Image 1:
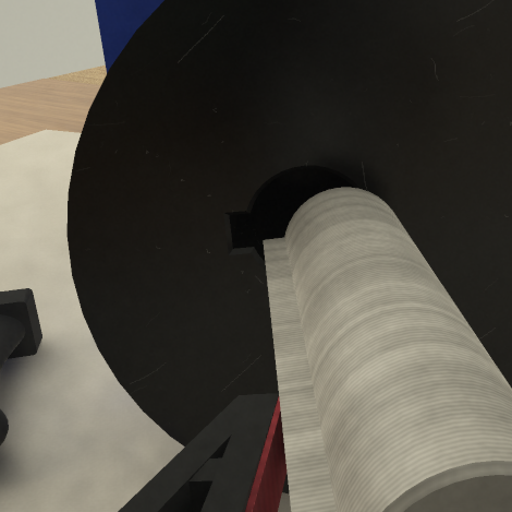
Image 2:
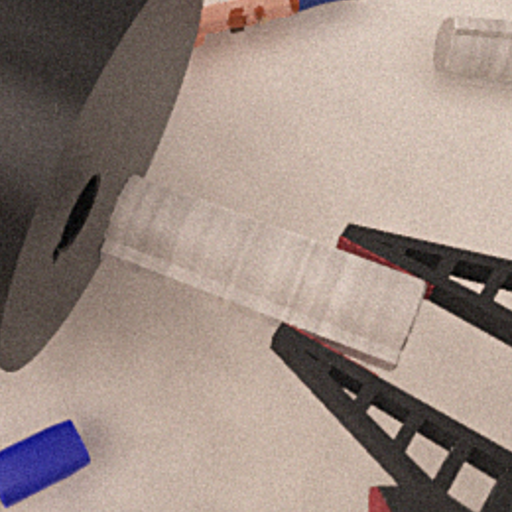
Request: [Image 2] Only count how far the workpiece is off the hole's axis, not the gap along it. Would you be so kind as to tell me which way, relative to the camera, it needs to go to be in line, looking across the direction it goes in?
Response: Toward the camera

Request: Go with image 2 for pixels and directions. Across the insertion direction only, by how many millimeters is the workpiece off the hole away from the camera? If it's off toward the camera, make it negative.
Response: +2 mm

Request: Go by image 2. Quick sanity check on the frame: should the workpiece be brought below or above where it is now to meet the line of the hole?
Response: Below

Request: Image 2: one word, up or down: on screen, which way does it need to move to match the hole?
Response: down

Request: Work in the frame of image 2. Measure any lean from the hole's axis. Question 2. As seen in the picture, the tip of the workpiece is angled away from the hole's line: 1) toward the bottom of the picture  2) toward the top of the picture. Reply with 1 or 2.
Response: 1

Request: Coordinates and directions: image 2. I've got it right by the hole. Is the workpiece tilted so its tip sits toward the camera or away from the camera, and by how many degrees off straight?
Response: Tip away from the camera, 2°

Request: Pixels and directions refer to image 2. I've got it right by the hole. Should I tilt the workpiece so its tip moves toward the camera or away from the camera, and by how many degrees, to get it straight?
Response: Tip toward the camera, 2°

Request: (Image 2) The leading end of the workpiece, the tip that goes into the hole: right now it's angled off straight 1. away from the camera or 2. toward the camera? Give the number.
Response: 1
